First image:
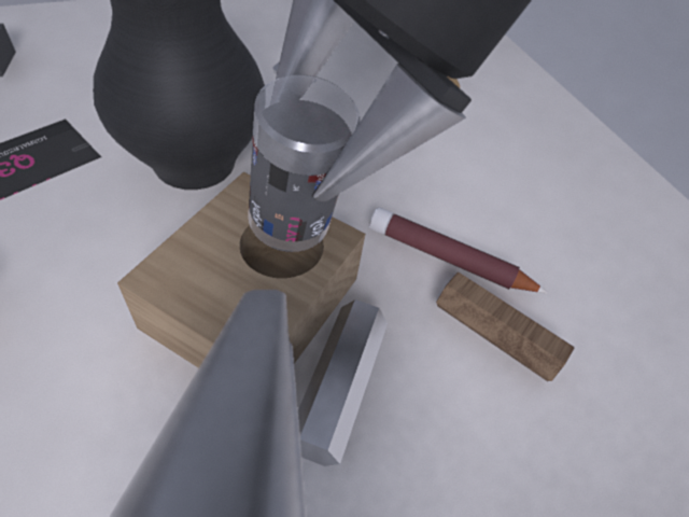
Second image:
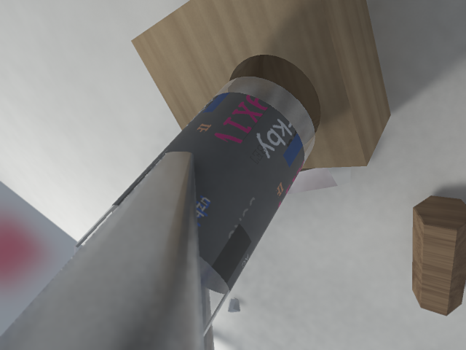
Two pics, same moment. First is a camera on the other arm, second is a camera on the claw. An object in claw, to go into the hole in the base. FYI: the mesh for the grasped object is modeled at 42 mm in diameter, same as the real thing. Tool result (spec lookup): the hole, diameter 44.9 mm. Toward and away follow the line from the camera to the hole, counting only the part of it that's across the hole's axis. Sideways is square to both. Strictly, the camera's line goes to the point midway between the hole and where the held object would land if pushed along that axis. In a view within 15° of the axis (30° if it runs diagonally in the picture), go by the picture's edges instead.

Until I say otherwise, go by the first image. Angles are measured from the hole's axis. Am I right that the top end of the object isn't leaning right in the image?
No
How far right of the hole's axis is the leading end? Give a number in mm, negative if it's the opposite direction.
3
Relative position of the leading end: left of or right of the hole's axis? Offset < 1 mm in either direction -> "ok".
Right
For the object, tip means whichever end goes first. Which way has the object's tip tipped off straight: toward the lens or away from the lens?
Away from the lens, by 8°.
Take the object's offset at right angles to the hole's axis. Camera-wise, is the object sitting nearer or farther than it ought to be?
farther
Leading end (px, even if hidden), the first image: (288, 219)
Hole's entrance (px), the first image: (282, 244)
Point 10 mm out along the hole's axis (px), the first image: (282, 232)
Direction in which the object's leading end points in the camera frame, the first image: [-0.20, 0.50, 0.84]
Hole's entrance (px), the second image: (270, 107)
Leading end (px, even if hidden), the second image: (265, 121)
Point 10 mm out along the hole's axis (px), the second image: (259, 118)
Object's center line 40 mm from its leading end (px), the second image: (209, 197)
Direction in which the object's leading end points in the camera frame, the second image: [0.52, -0.71, 0.48]
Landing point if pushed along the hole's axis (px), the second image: (282, 104)
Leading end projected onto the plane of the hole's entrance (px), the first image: (288, 237)
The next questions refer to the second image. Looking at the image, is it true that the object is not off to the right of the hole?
No
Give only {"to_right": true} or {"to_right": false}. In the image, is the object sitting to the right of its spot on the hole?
{"to_right": true}
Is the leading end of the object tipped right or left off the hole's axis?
Left
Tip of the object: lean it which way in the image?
Right
